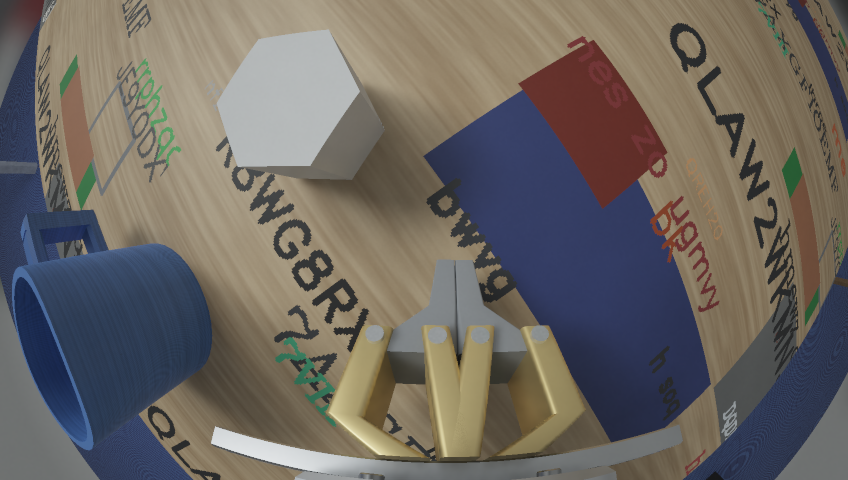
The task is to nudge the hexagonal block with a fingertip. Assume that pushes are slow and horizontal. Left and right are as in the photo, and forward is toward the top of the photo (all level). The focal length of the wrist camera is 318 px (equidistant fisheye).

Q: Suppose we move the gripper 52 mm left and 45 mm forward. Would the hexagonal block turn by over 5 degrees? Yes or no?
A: Yes
